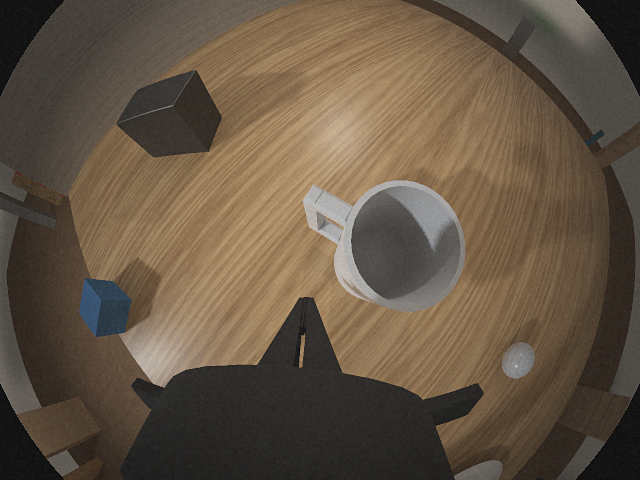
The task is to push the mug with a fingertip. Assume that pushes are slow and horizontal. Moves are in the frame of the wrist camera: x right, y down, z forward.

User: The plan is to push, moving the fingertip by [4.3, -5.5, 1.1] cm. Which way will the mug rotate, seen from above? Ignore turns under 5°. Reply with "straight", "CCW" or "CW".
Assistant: CW
